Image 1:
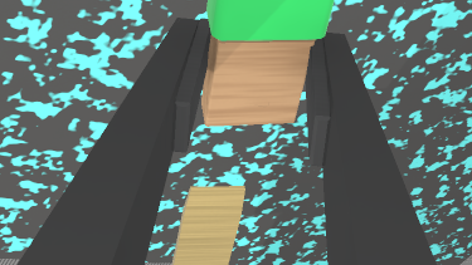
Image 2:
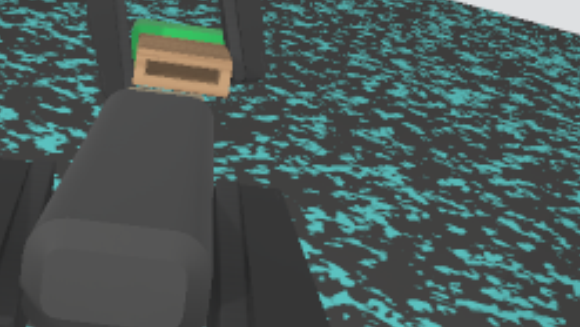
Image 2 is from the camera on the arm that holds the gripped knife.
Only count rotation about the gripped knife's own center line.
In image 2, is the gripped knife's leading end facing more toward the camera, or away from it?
Away
